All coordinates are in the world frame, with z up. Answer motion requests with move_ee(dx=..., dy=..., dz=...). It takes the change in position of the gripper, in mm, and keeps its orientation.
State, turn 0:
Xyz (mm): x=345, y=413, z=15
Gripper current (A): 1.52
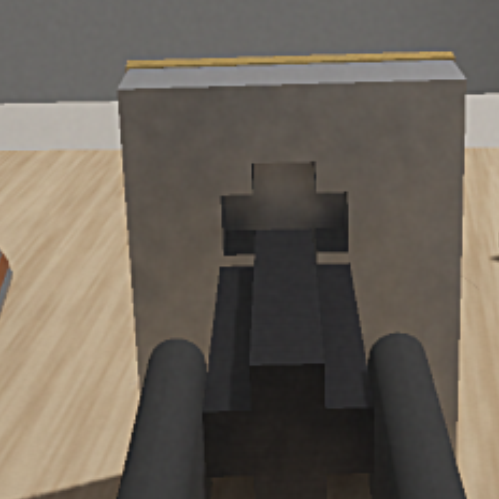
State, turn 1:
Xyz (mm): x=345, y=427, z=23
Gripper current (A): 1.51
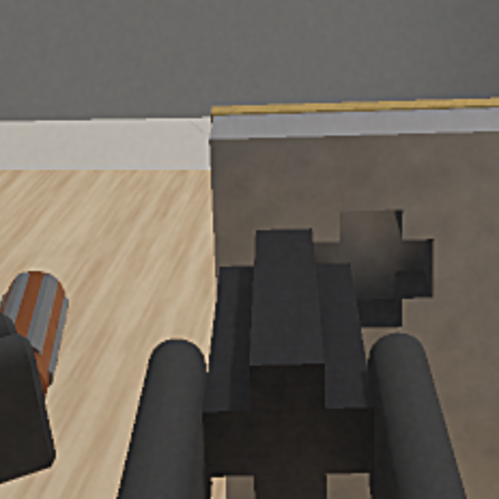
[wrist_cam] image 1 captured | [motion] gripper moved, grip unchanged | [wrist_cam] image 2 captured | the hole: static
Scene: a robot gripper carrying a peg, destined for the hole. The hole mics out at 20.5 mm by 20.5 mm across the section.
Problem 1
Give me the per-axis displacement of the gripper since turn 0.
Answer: x=0, y=14, z=8
